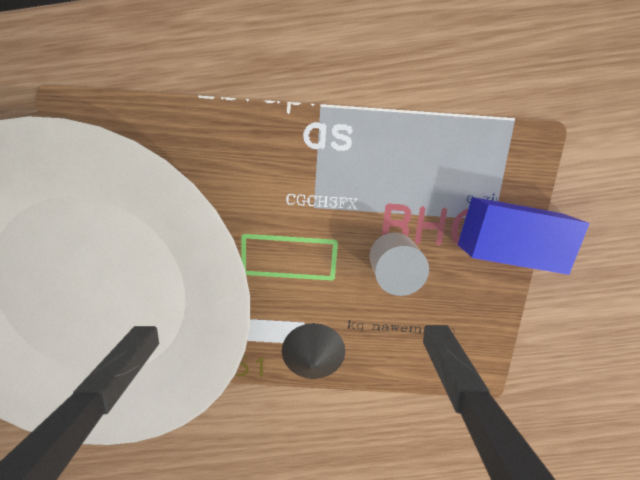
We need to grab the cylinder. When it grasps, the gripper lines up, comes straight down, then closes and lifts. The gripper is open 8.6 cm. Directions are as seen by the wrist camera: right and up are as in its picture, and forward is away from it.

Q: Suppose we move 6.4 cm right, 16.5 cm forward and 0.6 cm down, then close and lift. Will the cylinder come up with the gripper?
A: No.

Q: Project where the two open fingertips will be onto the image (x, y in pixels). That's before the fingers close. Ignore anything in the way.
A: (334, 288) and (448, 288)
